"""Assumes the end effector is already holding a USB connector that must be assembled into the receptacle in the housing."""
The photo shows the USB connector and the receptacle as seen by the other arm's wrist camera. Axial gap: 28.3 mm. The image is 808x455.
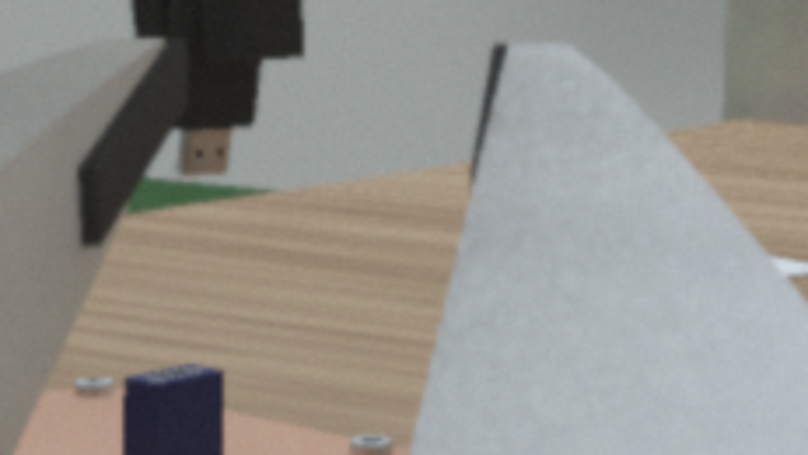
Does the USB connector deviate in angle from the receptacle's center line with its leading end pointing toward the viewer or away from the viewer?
away

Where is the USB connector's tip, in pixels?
(202, 173)

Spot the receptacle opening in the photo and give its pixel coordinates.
(174, 373)

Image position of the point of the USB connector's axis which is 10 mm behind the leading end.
(209, 104)

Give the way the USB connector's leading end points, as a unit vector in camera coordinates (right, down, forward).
[-0.13, 0.98, 0.14]

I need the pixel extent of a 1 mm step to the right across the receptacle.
7.2

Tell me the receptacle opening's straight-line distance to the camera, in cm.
32.3 cm

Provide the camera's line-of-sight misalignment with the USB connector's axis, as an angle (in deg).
77

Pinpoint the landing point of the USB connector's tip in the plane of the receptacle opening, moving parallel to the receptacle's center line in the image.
(200, 372)

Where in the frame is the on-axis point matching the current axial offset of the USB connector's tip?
(176, 174)

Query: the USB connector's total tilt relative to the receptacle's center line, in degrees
8
